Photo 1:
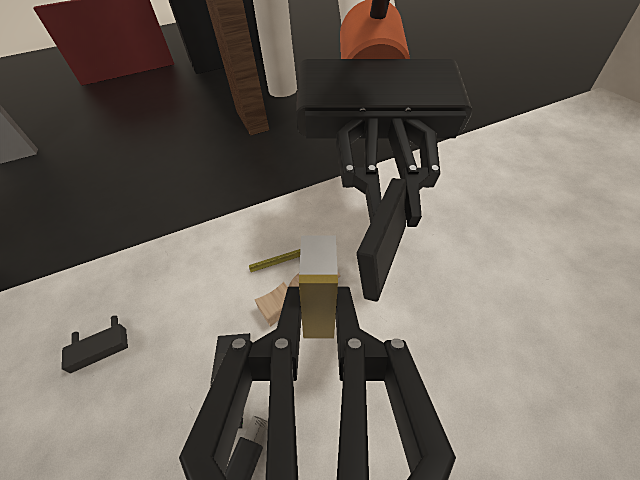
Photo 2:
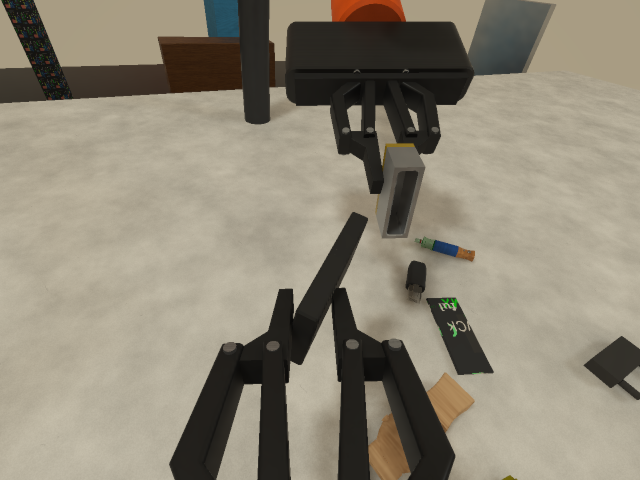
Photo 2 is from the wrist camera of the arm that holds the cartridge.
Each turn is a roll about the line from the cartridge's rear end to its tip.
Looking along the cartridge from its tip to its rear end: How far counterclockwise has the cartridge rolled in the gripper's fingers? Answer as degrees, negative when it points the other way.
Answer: 12
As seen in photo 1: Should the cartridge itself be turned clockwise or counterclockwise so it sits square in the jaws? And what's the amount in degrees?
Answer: 12° clockwise
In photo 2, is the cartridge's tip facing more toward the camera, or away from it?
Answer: away
